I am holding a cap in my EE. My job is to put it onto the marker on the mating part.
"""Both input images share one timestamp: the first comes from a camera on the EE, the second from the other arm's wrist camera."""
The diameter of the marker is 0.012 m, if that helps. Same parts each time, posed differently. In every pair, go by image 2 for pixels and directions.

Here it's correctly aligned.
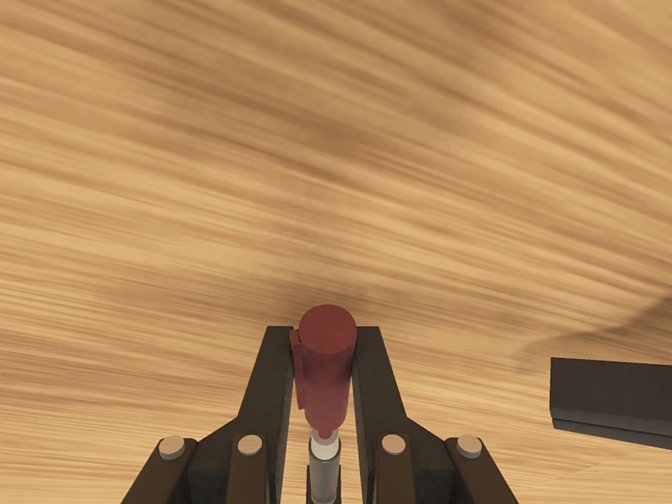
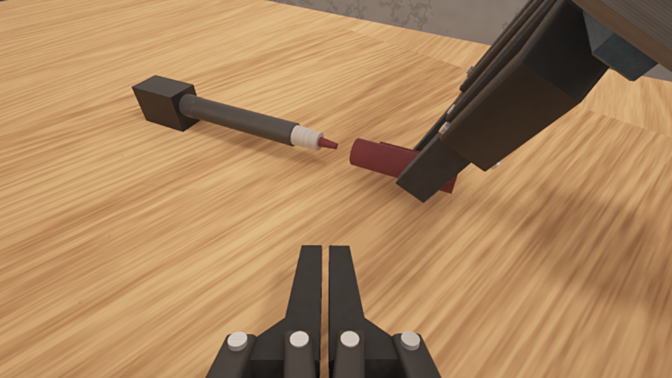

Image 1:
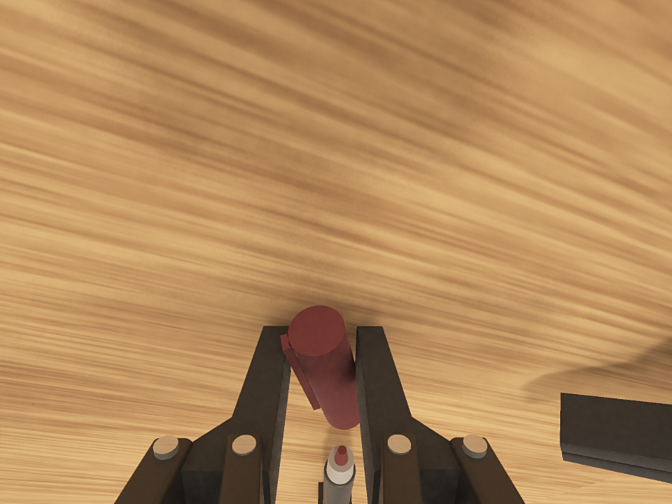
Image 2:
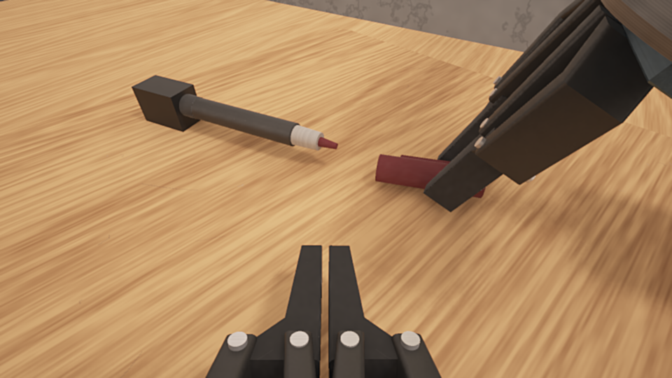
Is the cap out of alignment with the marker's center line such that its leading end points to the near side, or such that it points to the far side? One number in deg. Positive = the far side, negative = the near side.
-8

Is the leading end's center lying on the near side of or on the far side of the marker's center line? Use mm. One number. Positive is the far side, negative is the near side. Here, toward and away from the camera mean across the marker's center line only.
4

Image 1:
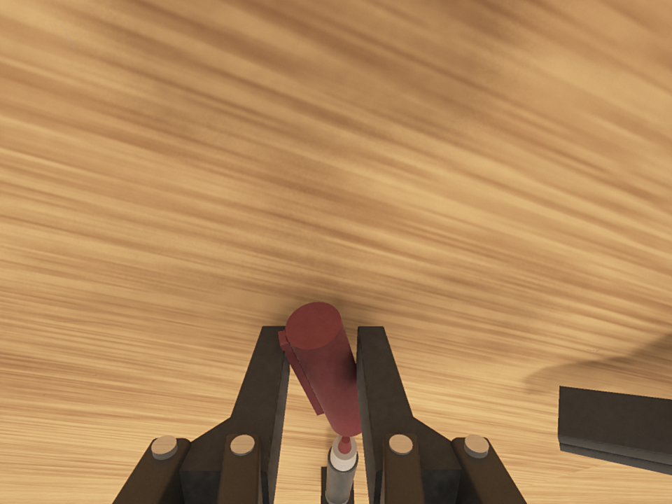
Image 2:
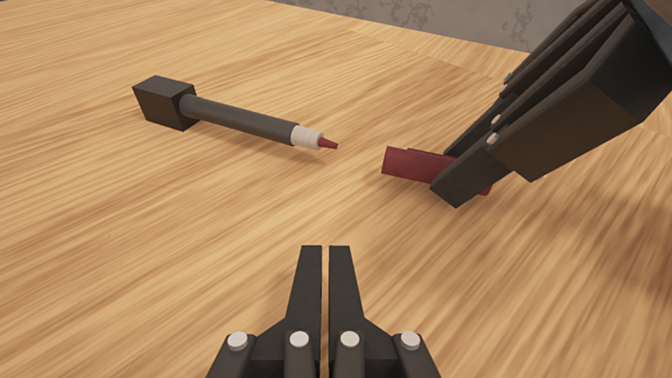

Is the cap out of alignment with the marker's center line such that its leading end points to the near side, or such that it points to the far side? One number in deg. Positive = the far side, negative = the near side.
-14

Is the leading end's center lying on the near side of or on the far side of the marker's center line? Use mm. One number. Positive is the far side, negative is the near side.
0

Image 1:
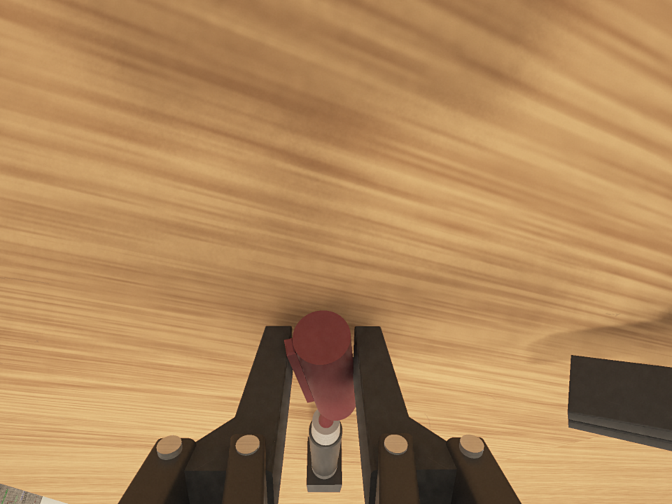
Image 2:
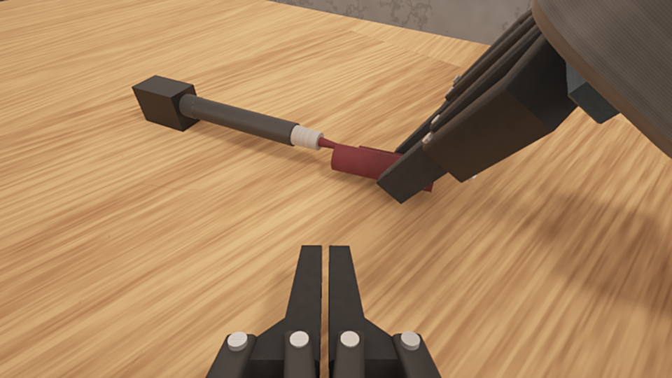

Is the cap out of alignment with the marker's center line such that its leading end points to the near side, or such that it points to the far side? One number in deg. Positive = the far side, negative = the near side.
-4

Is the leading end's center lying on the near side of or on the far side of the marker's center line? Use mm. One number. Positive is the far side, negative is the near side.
0

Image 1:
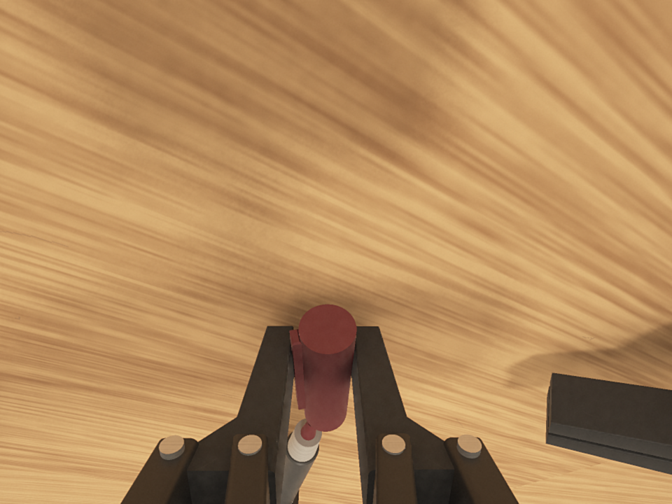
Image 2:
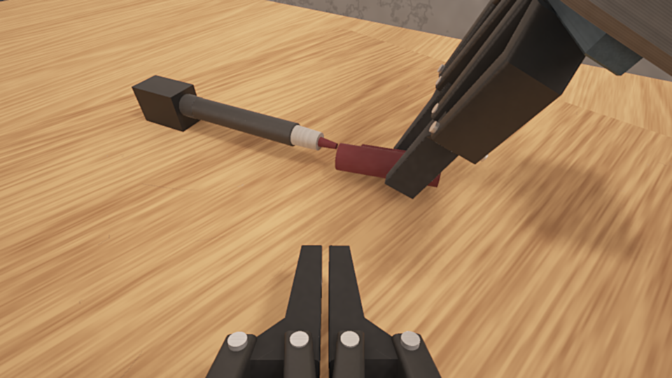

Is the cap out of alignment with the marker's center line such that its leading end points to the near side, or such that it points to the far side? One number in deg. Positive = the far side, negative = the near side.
-8

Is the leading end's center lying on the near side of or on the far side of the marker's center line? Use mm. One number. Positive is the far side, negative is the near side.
-1

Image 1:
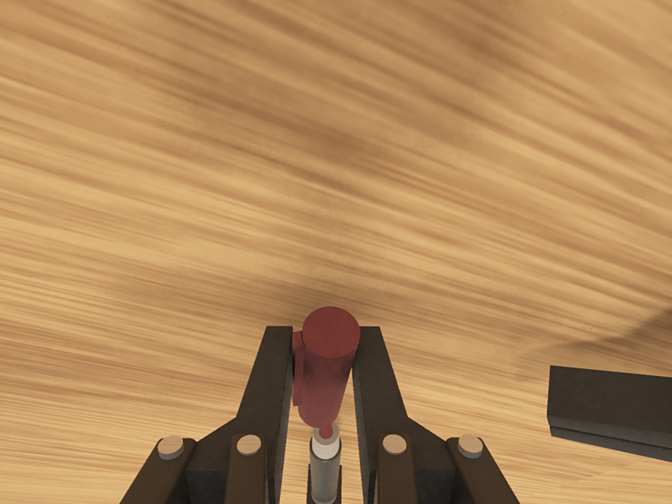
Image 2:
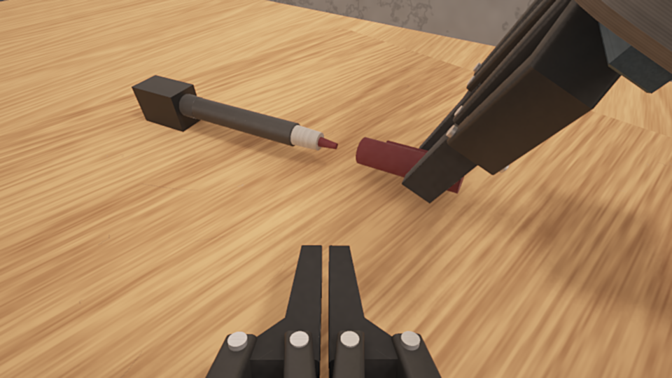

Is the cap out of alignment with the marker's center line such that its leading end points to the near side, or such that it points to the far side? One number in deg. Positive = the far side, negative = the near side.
4

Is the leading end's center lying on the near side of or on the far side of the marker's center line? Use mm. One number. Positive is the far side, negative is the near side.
2
